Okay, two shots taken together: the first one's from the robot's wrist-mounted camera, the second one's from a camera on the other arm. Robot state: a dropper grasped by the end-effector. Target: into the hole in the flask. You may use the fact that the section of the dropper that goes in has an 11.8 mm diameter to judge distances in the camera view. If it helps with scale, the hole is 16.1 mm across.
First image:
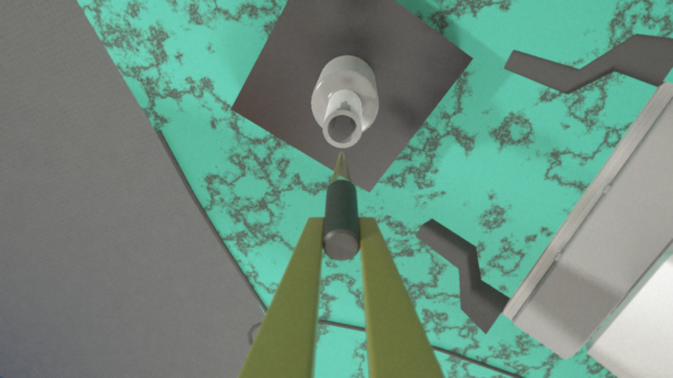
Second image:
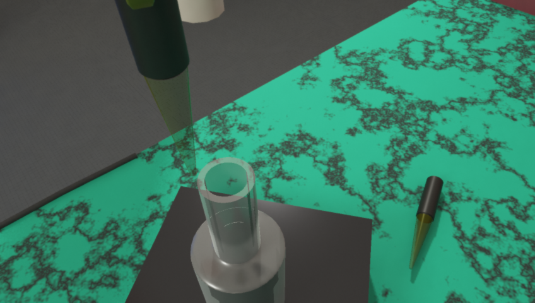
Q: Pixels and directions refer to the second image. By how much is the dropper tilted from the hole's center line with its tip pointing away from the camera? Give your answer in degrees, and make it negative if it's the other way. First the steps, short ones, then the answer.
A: If it were straight, the dropper would be seen about 41° from end-on
It's seen about 39° from end-on
Its back end leans 41 - 39 = 2° toward the camera, so its tip points away from the camera
So: 2
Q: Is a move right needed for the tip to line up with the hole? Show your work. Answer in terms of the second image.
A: Tip at (193, 173), hole at (226, 178)
Gap along the axis ≈ 7.6 mm
Pushed straight in, it lands at (197, 187)
Its miss has a component of 30.3 px left
Scale that way ≈ 2.78 px/mm
Offset = 30.3 / 2.78 = 10.9 mm
So: Yes
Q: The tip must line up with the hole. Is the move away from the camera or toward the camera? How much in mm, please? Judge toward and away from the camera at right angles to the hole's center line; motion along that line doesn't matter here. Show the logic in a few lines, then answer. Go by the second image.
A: The second image: tip at (193, 173), hole at (226, 178)
The first image: tip at (341, 153), hole at (342, 129)
Let g be the gap along the axis, d the offset away from the second image's camera, and s the offset to the right in the second image
s ≈ -10.9 mm
In the second image it looks 3.7 mm out along the axis: 0.63 g + 0.77 d + 0.05 s = 3.7
In the first image it looks 1.0 mm across the axis (right is positive): -1.0 d - 0.02 s = 1.0
Solving: g = 7.7 mm, d = -0.8 mm
So: Away, 0.8 mm
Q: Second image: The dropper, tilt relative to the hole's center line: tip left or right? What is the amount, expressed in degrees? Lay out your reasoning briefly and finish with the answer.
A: Tip at (193, 173)
50 mm back along its center line: (160, 51)
If it were straight, that would be at (159, 47)
The difference has a component of 0.9 px right
At about 4.1 px/mm, that's 0.9 / 4.1 = 0.2 mm
Its back end leans asin(0.2 / 50) = 0° that way
So: 0 degrees
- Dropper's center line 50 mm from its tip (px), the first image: (341, 197)
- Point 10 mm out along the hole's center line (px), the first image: (341, 135)
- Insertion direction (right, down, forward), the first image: [0.04, -0.45, 0.89]
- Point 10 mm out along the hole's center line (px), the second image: (223, 160)
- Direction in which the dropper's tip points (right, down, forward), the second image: [0.02, 0.65, 0.76]
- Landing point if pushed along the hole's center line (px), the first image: (342, 148)
